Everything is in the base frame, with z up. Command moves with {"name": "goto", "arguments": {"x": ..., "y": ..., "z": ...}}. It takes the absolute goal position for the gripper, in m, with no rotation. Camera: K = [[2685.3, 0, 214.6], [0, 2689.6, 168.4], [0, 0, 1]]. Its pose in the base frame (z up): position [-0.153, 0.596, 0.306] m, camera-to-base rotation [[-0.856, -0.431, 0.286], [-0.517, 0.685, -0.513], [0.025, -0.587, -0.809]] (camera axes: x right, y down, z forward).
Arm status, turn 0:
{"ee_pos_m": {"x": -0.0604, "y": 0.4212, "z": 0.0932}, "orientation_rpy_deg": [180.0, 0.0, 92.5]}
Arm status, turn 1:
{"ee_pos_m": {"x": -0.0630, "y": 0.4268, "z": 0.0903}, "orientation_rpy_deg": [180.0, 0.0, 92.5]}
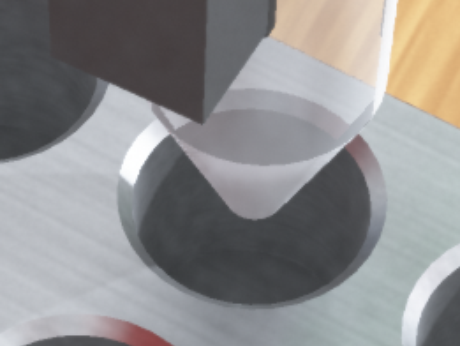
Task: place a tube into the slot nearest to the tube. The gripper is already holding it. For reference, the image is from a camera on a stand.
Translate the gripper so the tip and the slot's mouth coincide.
{"name": "goto", "arguments": {"x": -0.0628, "y": 0.4269, "z": 0.0901}}
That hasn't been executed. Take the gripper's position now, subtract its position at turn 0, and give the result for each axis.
{"x": -0.0026, "y": 0.0056, "z": -0.0029}
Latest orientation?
[180.0, 0.0, 92.5]
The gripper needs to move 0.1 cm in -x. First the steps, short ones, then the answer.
Now at {"x": -0.0630, "y": 0.4268, "z": 0.0903}
Move by {"x": -0.0010, "y": 0.0000, "z": 0.0000}
x: -0.0630 - 0.0010 = -0.0640
y: 0.4268 + 0.0000 = 0.4268
z: 0.0903 + 0.0000 = 0.0903
Answer: {"name": "goto", "arguments": {"x": -0.0640, "y": 0.4268, "z": 0.0903}}
